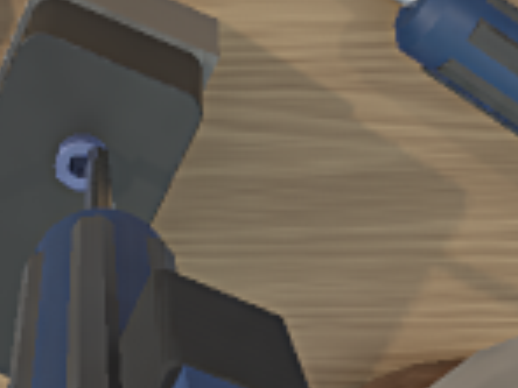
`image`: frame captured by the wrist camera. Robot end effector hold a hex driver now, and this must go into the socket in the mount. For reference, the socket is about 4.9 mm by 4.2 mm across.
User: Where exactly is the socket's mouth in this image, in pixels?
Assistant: x=81, y=167

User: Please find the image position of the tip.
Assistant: x=97, y=155

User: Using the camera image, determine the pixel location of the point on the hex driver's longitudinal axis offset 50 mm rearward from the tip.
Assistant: x=100, y=238

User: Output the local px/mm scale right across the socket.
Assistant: 5.6

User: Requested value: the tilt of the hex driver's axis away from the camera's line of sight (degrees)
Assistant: 13.8°

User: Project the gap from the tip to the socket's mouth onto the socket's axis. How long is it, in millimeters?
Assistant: 1.7 mm

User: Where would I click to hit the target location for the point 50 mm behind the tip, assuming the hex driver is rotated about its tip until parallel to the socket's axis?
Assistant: x=74, y=285

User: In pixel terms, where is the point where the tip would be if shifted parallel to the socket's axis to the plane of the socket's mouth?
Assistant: x=98, y=152

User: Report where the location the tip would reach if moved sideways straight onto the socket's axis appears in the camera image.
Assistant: x=80, y=171

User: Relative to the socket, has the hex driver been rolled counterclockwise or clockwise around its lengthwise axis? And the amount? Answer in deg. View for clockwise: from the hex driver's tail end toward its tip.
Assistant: Can't tell exactly from this view: somewhere between 18.0° counterclockwise and 57.0° counterclockwise. A closer look or another angle would help.

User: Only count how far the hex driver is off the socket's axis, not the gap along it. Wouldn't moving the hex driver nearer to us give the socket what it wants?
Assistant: No

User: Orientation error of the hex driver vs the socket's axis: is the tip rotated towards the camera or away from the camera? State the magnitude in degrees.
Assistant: away, 9.1°

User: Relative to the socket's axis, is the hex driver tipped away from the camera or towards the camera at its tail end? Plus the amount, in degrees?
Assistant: towards, 9.1°

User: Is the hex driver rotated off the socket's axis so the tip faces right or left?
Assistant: left

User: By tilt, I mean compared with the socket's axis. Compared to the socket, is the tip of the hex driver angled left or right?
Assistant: Left.
